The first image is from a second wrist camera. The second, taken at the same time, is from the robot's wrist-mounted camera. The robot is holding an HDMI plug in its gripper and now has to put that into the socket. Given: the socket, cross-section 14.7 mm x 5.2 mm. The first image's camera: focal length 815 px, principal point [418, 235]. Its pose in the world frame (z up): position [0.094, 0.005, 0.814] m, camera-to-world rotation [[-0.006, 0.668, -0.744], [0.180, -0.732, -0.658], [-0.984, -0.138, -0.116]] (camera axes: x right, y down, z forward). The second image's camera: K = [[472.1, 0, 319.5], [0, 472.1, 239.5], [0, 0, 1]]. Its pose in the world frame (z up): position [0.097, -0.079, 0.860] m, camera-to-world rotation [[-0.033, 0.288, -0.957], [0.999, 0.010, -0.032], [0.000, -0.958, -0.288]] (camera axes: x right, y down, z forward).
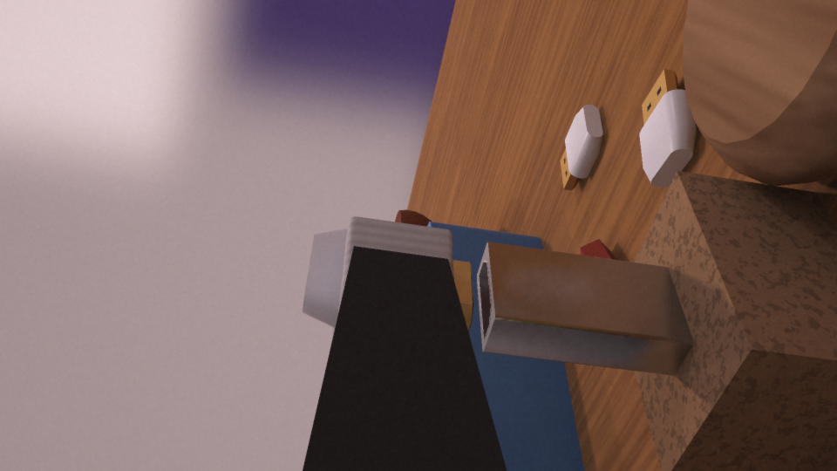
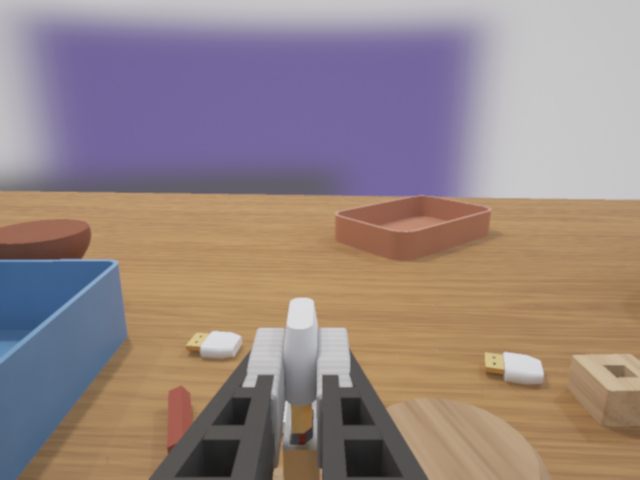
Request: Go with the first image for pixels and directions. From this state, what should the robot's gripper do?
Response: It's lined up and straight, so push it straight in.
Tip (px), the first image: [469, 293]
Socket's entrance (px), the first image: [485, 295]
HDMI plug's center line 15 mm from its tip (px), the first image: [377, 280]
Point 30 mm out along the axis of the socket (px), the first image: [299, 270]
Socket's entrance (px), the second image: [302, 423]
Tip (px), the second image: [302, 413]
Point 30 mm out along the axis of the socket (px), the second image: [301, 306]
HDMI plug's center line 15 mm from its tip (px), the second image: [301, 357]
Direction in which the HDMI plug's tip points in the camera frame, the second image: [0.01, 0.96, 0.28]
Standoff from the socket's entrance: 2.6 mm
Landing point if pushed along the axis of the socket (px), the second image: [302, 423]
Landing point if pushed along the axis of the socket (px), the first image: [485, 295]
